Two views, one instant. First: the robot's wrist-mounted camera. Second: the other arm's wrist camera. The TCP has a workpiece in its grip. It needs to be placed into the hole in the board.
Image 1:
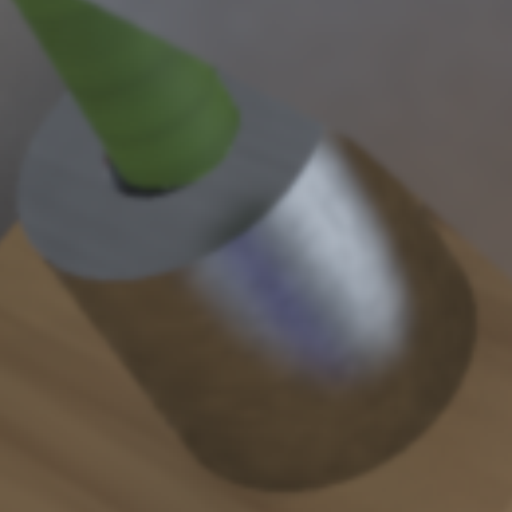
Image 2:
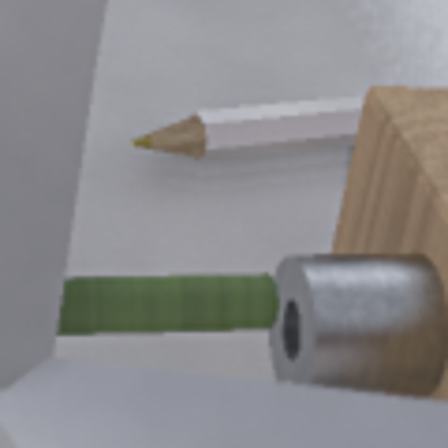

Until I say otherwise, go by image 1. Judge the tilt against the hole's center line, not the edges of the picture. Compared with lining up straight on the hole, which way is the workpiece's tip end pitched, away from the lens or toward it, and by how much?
Toward the lens, 5.9°
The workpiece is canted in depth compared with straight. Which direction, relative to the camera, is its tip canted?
Toward the camera
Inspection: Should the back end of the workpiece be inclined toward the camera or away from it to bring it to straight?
The back end should be inclined 5.9° toward the camera.
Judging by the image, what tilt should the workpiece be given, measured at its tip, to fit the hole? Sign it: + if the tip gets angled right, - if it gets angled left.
3.7°
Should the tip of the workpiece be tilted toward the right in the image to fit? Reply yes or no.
yes
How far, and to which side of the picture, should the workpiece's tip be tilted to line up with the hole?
3.7° to the right
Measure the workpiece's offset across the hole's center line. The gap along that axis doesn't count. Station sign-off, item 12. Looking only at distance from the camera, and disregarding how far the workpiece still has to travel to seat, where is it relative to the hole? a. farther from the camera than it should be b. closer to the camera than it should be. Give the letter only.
b
